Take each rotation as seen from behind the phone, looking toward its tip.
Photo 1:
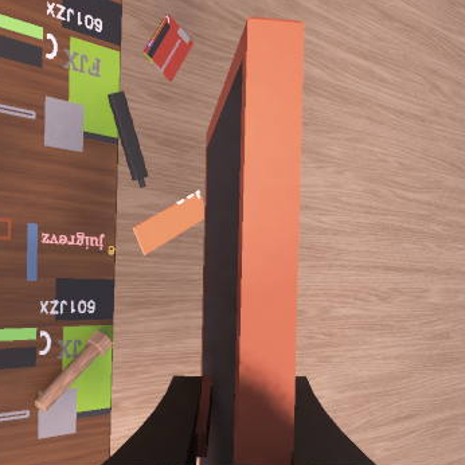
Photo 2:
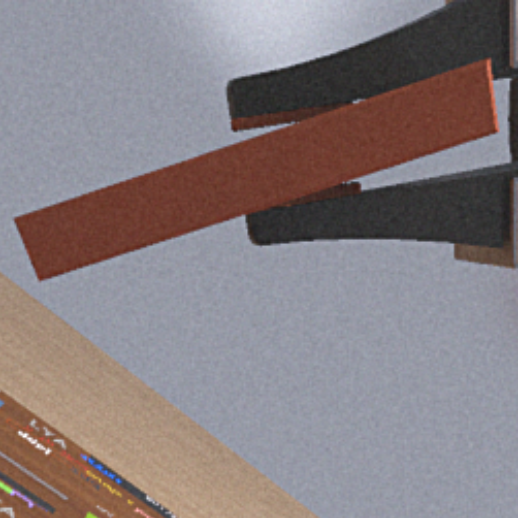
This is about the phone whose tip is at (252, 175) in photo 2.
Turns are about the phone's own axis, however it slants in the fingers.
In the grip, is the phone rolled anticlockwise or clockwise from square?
clockwise
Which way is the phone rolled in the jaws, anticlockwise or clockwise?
clockwise
